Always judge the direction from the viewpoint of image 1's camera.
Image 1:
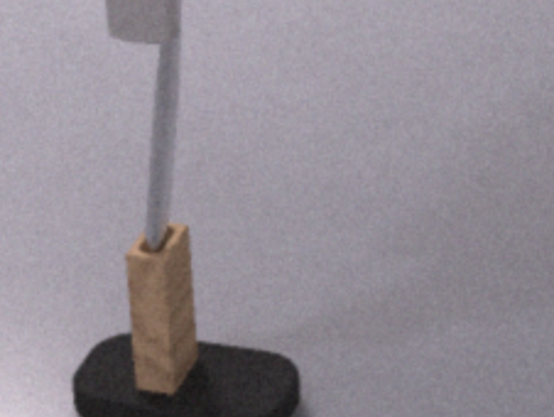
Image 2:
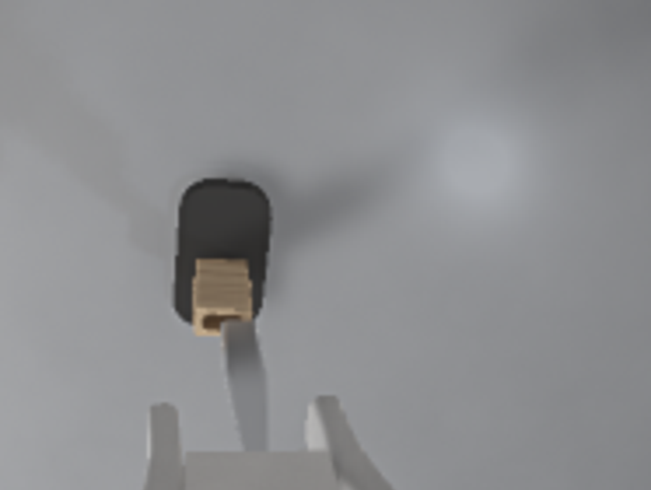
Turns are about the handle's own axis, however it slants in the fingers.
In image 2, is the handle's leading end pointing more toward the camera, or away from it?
Away
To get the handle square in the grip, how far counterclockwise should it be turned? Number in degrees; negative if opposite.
+1
